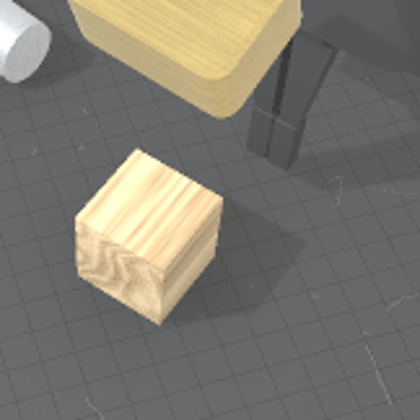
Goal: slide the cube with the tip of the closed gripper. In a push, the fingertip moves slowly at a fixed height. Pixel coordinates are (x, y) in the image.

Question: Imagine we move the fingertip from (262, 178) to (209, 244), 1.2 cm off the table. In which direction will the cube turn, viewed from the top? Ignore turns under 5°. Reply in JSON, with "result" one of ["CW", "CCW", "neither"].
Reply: {"result": "CW"}
